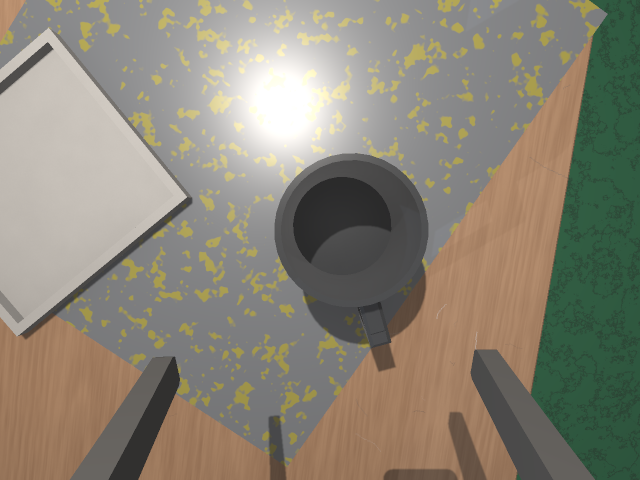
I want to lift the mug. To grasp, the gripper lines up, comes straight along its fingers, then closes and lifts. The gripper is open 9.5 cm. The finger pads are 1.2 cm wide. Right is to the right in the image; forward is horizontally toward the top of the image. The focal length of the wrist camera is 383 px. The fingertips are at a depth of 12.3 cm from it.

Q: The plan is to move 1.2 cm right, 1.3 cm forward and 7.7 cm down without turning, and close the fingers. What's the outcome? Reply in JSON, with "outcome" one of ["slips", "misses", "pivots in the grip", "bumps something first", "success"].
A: {"outcome": "slips"}

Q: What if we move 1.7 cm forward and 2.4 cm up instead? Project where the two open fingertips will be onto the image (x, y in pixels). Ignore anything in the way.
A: [140, 339] and [511, 331]

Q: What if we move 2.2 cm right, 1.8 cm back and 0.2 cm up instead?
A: [245, 424] and [543, 418]

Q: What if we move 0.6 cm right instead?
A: [195, 368] and [490, 361]
